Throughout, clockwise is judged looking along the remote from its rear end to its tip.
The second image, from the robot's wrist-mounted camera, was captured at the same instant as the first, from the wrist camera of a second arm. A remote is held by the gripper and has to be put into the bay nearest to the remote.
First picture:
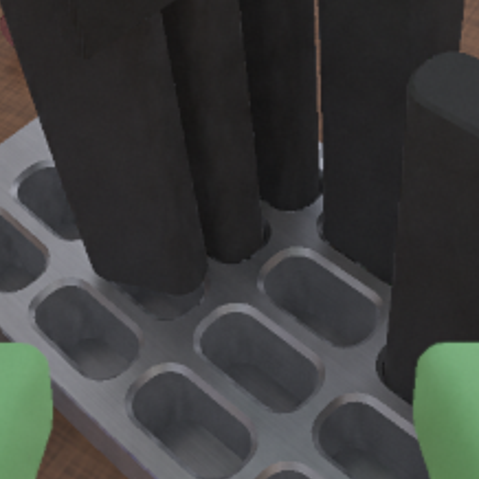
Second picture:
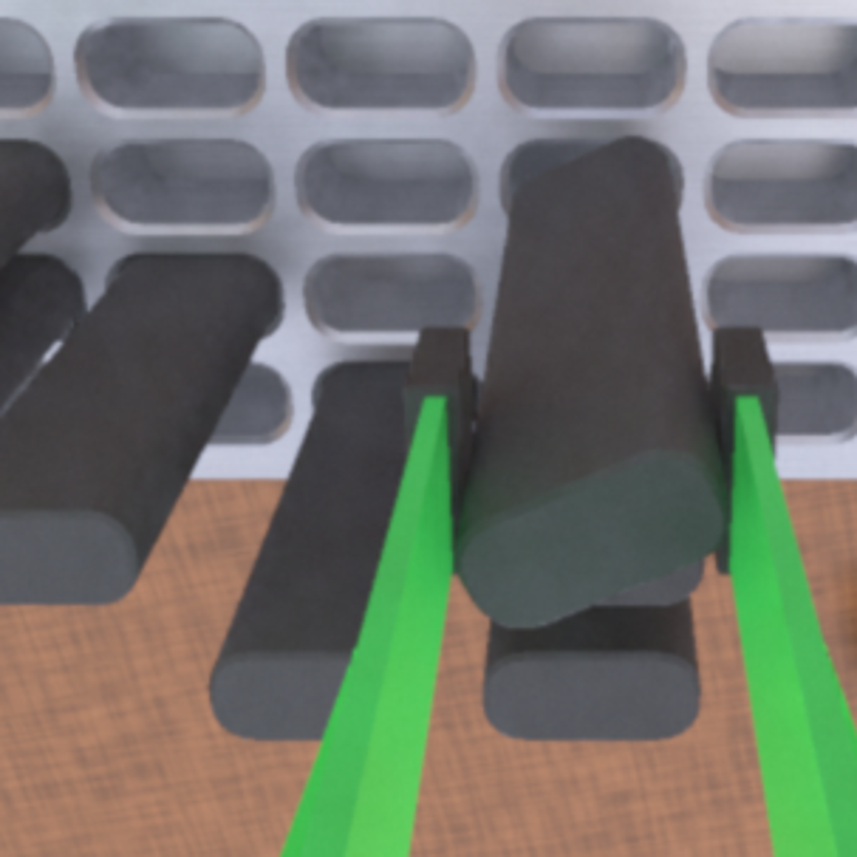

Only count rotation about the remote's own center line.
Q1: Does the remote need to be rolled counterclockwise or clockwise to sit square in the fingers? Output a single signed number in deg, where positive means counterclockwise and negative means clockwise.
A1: -26
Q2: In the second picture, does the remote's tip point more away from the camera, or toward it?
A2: Away
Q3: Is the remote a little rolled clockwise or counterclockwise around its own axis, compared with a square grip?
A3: Counterclockwise
